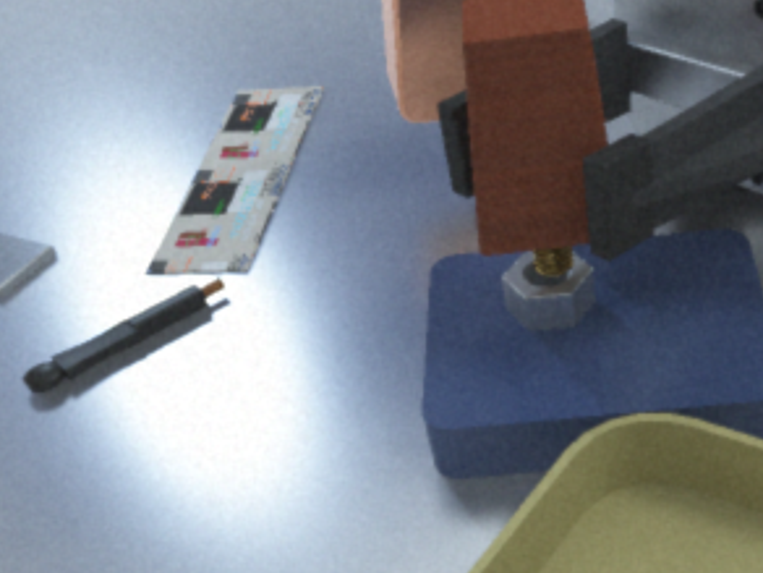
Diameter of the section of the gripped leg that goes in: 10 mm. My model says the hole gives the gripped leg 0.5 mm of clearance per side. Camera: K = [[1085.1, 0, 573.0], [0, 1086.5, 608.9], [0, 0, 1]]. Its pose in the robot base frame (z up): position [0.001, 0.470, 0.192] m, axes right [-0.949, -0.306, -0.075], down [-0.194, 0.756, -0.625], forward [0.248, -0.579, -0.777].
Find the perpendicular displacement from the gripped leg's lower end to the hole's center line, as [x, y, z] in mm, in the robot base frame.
[3.2, -2.3, 0.0]

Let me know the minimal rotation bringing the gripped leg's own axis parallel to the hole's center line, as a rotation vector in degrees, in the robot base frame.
[-3, -2, 0]

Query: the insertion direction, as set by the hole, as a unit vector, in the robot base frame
[0.00, 0.00, -1.00]

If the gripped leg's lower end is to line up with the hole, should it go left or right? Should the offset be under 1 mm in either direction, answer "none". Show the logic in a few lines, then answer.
Leading end at (554, 266), hole at (547, 271)
Gap along the axis ≈ 3.5 mm
Pushed straight in, it lands at (556, 278)
Its miss has a component of 8.2 px right
Scale that way ≈ 3.91 px/mm
Offset = 8.2 / 3.91 = 2.1 mm
So: left

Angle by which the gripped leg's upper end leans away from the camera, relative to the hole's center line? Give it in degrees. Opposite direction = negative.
4

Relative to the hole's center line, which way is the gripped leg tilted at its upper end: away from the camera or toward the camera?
away

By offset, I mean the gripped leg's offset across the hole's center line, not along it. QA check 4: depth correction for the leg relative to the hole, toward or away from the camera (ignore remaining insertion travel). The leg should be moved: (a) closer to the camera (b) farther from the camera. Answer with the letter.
b

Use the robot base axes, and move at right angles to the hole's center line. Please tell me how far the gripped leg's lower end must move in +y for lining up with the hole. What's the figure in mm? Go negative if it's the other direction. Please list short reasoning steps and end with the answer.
Move right ≈ -2.1 mm, along [-0.93, -0.38, 0.00]
Move away from the camera ≈ 3.3 mm, along [0.38, -0.93, 0.00]
y: -2.1 × -0.38 + 3.3 × -0.93 = -2.3 mm
So: -2.3

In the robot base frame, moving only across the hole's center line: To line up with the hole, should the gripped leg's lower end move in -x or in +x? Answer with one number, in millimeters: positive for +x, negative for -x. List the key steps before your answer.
Move right ≈ -2.1 mm, along [-0.93, -0.38, 0.00]
Move away from the camera ≈ 3.3 mm, along [0.38, -0.93, 0.00]
x: -2.1 × -0.93 + 3.3 × 0.38 = 3.2 mm
So: 3.2
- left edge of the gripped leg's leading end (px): (536, 269)
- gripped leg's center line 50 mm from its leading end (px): (529, 59)
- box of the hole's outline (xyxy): [526, 259, 568, 284]
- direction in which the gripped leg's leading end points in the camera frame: [0.10, 0.67, 0.73]
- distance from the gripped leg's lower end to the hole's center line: 3.9 mm
